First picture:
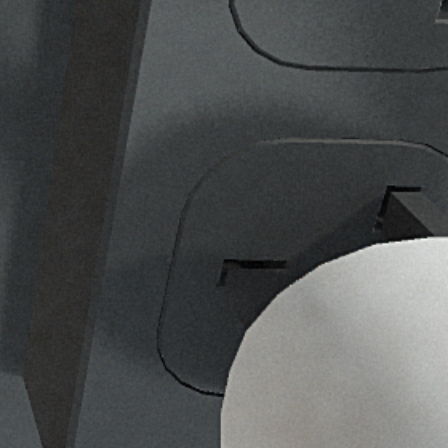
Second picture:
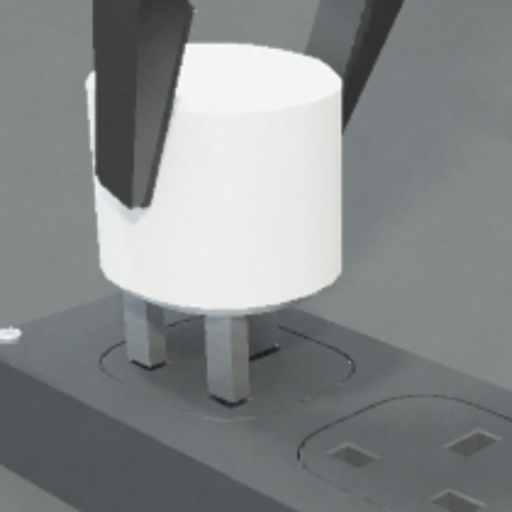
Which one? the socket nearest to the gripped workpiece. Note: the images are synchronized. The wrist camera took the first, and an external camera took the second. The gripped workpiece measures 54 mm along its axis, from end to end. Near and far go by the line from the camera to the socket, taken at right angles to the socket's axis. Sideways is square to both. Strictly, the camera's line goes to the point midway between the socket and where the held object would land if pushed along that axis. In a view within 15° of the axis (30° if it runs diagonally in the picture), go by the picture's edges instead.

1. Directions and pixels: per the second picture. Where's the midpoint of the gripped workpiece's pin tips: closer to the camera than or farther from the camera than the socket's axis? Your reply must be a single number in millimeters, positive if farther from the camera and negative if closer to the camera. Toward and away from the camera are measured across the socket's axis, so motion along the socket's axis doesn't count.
0.1
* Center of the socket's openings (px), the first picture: (308, 276)
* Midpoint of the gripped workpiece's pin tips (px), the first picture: (309, 278)
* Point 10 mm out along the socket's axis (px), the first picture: (348, 330)
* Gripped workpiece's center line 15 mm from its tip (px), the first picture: (372, 363)
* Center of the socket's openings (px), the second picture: (227, 363)
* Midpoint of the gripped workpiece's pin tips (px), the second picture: (226, 362)
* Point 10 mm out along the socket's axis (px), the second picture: (225, 313)
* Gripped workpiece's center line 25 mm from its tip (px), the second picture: (220, 233)
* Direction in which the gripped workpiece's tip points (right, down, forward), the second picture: [-0.02, 0.89, 0.45]
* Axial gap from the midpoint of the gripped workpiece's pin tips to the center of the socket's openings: 0.2 mm
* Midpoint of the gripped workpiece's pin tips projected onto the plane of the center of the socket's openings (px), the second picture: (226, 363)
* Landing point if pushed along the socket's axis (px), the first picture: (308, 278)

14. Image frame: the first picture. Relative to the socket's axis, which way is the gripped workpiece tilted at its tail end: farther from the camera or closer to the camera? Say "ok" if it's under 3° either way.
ok
